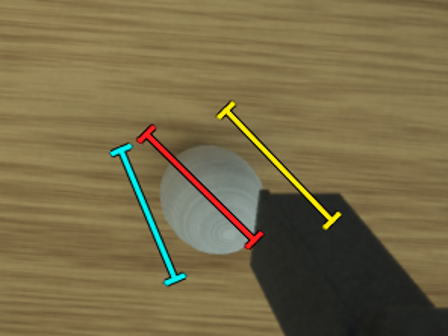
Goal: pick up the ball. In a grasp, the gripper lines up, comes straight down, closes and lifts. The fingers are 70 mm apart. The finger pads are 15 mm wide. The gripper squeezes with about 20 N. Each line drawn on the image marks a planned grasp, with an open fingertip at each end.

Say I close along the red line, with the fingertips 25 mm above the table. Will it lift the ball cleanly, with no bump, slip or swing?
Yes
